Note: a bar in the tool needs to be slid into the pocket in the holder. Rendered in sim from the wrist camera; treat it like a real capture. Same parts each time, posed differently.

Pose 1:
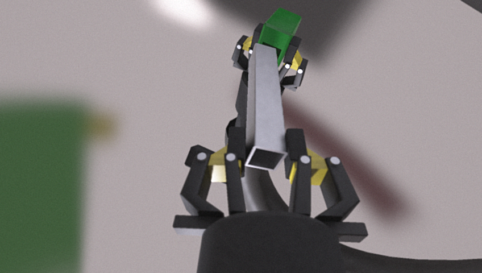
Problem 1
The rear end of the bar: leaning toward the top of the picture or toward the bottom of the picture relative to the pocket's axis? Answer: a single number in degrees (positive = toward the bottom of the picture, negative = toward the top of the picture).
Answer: 5.8
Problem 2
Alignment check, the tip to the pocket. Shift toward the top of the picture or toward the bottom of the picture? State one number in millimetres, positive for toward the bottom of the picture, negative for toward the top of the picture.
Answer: 10.1
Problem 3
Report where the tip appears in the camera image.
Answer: (262, 55)

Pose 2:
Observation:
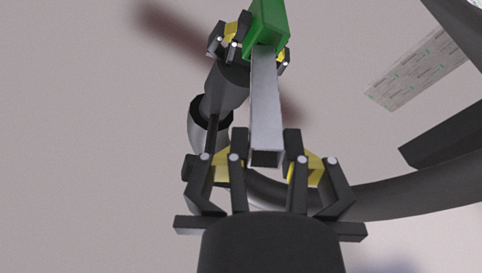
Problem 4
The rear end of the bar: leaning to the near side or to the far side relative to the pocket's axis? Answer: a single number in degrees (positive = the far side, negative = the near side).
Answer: -9.5
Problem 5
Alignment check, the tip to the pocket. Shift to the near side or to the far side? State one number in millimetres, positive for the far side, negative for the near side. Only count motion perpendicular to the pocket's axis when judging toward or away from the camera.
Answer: 1.7
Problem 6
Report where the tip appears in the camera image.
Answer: (262, 55)

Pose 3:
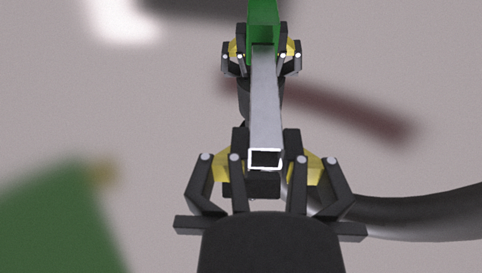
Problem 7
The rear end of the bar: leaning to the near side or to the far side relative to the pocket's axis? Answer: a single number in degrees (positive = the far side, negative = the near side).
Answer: 0.0
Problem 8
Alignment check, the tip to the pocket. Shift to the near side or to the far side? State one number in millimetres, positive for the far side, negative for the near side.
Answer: 0.0
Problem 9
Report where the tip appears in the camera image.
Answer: (262, 55)

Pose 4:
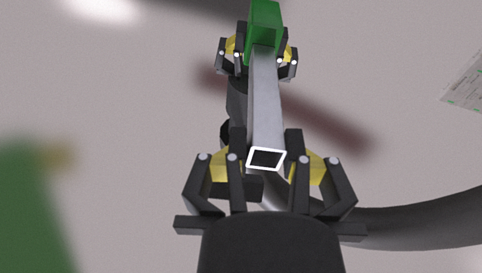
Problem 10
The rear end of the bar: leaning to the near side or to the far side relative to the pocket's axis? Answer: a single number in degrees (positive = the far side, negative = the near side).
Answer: 0.0
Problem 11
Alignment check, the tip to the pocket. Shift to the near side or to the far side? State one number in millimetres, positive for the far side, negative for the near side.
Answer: 0.0
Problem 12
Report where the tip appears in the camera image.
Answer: (261, 55)
